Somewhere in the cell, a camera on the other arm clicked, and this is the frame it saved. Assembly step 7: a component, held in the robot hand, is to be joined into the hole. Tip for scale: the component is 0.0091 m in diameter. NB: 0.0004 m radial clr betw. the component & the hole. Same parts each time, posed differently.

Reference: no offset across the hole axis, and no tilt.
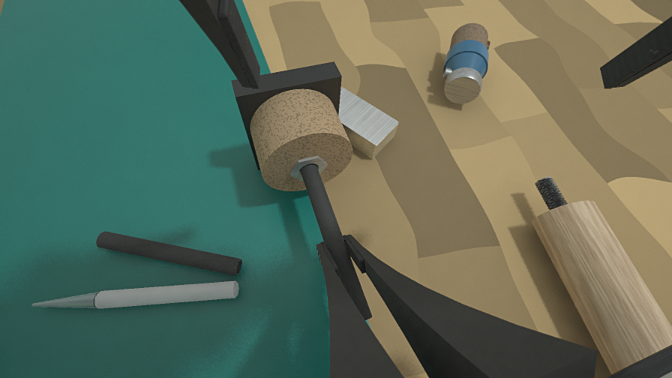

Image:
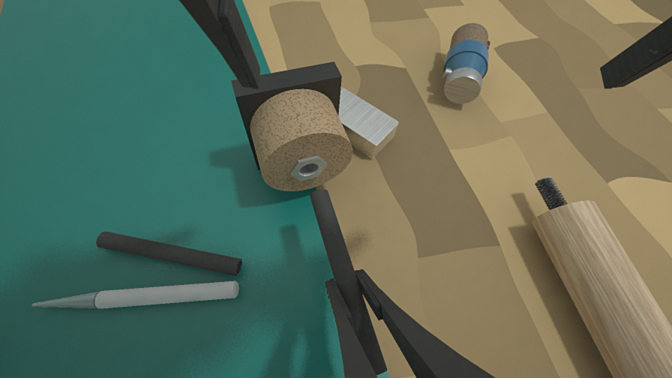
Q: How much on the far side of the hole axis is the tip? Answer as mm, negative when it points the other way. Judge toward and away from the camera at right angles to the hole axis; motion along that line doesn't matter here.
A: -6.2
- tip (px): (319, 194)
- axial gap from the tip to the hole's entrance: 18.7 mm
